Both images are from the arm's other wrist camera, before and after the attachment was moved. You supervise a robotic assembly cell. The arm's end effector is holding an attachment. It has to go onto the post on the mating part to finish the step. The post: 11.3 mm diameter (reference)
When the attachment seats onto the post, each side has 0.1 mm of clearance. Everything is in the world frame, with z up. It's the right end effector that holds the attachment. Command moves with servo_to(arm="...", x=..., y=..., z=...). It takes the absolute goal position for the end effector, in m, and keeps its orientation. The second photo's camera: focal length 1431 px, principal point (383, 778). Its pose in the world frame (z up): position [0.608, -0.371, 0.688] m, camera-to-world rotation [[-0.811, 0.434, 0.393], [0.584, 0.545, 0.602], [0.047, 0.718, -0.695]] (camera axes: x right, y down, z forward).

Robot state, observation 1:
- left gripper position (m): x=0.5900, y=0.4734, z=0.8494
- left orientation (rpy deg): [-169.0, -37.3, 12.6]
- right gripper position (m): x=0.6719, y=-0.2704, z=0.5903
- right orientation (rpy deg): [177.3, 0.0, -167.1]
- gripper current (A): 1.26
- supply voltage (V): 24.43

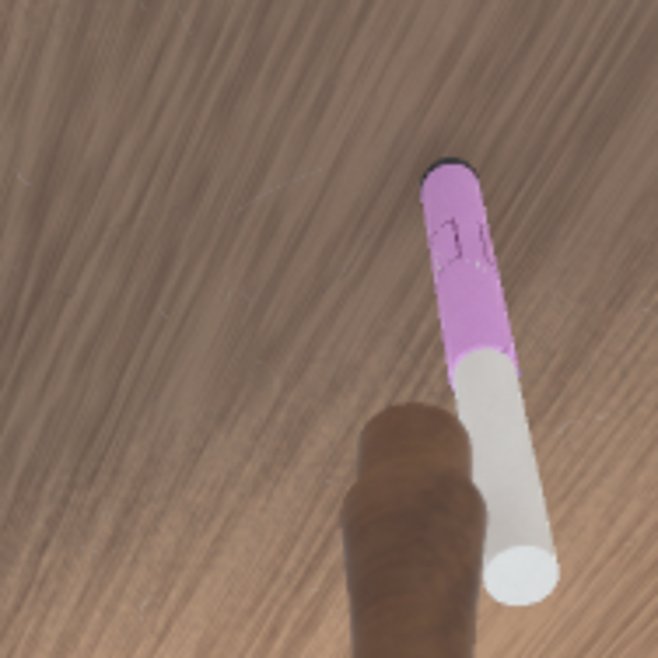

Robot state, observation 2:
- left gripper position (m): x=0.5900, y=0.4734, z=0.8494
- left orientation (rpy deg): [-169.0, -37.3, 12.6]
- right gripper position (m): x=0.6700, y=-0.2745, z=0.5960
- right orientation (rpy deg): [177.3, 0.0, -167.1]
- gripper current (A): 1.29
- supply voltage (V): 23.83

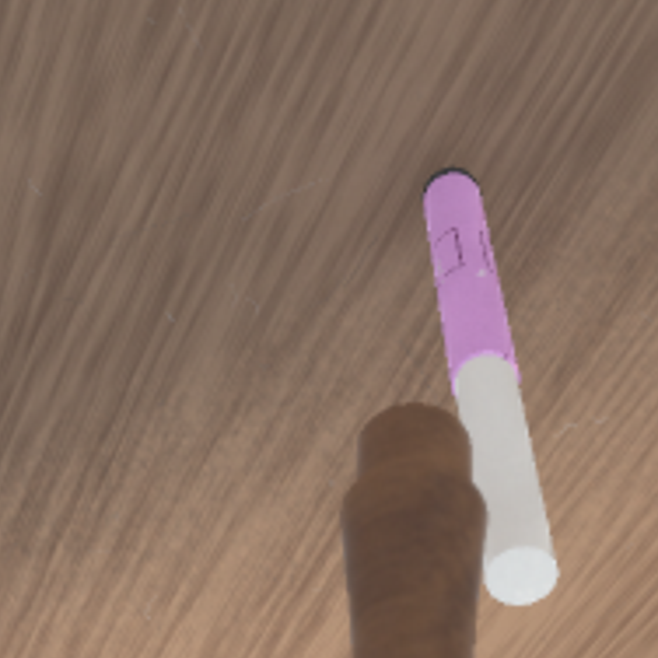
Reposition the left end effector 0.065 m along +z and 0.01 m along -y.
servo_to(arm="left", x=0.5900, y=0.4634, z=0.9144)
